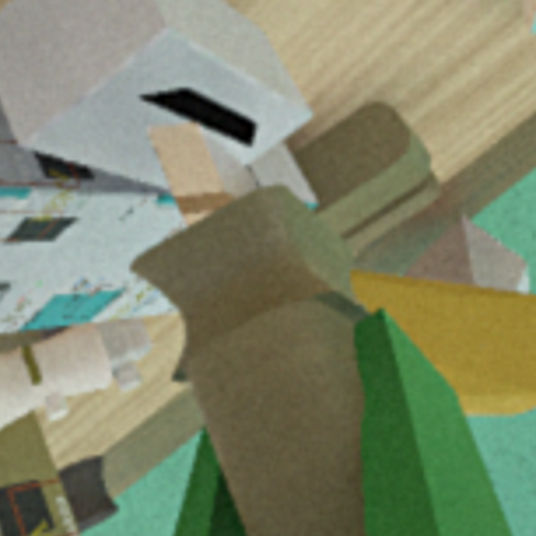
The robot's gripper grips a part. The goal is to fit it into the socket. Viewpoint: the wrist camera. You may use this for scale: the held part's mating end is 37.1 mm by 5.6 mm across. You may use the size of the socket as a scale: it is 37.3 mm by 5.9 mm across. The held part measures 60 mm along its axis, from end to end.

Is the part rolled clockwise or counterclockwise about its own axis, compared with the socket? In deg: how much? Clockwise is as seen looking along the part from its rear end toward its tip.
10° clockwise
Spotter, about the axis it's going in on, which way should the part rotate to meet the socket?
Counterclockwise
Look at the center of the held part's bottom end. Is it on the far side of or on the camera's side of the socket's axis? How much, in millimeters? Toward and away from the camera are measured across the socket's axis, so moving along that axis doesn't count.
6 mm to the camera's side
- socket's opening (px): [213, 116]
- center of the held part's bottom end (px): [210, 156]
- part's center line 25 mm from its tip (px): [272, 293]
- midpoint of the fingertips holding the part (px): [327, 401]
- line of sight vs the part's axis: 63°
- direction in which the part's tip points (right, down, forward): [-0.41, -0.81, 0.41]
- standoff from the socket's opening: 10 mm
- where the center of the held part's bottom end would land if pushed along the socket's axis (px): [186, 109]
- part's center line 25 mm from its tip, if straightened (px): [280, 290]
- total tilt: 3°
